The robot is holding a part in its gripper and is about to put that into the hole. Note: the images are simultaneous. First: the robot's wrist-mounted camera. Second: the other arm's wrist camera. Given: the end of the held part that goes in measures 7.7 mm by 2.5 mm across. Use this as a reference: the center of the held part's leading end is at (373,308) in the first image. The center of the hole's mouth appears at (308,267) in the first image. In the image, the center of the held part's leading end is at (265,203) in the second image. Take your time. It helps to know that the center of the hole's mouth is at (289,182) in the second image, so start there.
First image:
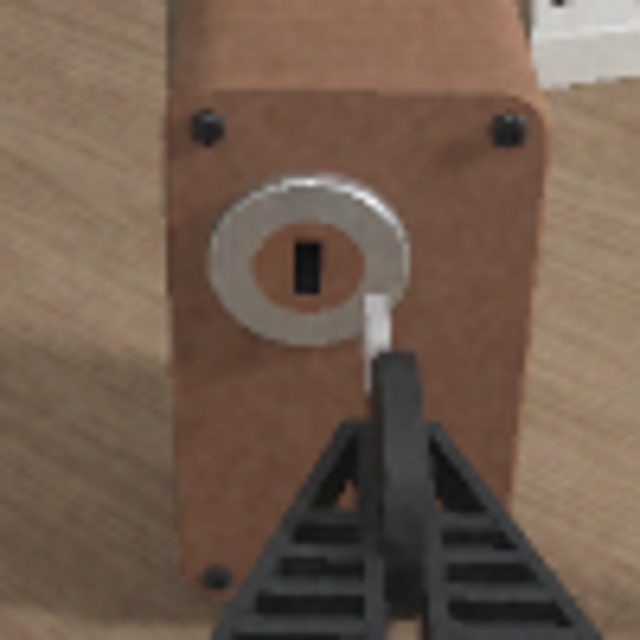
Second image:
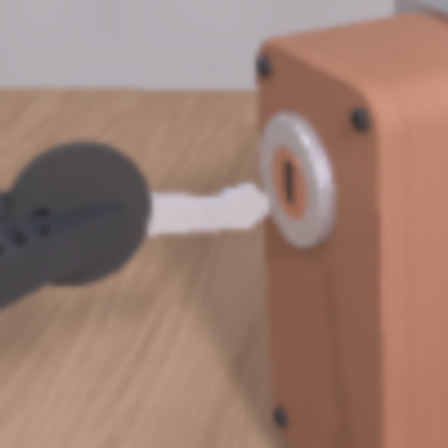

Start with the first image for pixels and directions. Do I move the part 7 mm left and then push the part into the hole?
No. Swing the part's back end 10 degrees away from the camera, pivoting on its tip. Then make that move, and slide it straight in.
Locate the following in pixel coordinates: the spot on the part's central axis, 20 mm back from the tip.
(384,400)
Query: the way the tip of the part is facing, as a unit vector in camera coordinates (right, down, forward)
[0.02, -0.31, 0.95]
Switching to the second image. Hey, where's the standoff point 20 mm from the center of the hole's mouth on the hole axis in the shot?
(187,206)
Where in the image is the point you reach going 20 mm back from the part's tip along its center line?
(159,209)
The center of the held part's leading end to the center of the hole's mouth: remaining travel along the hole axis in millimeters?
8 mm
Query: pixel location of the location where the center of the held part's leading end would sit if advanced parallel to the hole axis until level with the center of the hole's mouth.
(308,193)
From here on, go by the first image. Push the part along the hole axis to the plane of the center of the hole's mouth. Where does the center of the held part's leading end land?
(370,264)
